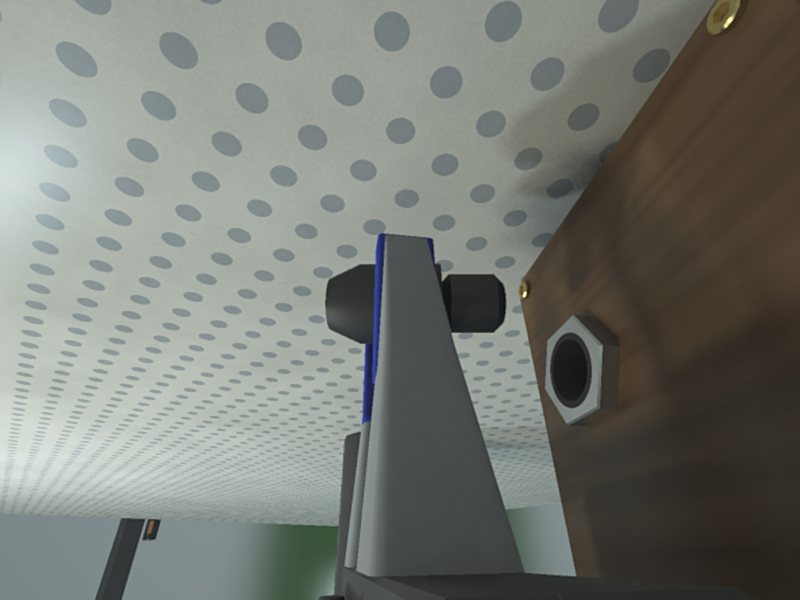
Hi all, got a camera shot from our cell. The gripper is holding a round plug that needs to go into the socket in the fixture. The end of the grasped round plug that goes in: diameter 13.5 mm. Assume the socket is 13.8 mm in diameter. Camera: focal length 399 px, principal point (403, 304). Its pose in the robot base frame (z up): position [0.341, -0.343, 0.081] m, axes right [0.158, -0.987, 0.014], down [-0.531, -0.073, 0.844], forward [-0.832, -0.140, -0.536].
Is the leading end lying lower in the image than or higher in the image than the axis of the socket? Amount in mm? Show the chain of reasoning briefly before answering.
Leading end at (501, 303), socket at (569, 369)
Gap along the axis ≈ 15.4 mm
Pushed straight in, it lands at (564, 308)
Its miss has a component of 61.2 px up in the image
Scale that way ≈ 4.39 px/mm
Offset = 61.2 / 4.39 = 13.9 mm
=> higher, 13.9 mm
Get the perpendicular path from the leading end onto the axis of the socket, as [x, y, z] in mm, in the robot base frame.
[-4.2, 0.0, 13.6]
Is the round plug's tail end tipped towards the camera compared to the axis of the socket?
no
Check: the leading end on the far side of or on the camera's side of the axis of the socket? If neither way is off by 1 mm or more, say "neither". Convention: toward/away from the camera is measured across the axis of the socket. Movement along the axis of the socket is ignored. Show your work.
Leading end at (501, 303), socket at (569, 369)
Gap along the axis ≈ 15.4 mm
Pushed straight in, it lands at (564, 308)
Its miss has a component of 7.2 px away from the camera
Scale that way ≈ 2.4 px/mm
Offset = 7.2 / 2.4 = 3.0 mm
=> far side
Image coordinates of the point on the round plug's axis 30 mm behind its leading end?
(370, 304)
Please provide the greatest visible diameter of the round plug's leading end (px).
41 px
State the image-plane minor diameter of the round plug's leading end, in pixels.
9 px
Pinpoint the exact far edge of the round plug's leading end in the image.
(497, 304)
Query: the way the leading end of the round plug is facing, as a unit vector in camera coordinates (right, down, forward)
[1.00, -0.01, -0.03]
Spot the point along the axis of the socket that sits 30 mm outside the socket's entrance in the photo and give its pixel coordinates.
(438, 362)
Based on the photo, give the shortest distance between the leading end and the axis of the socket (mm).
14.3 mm
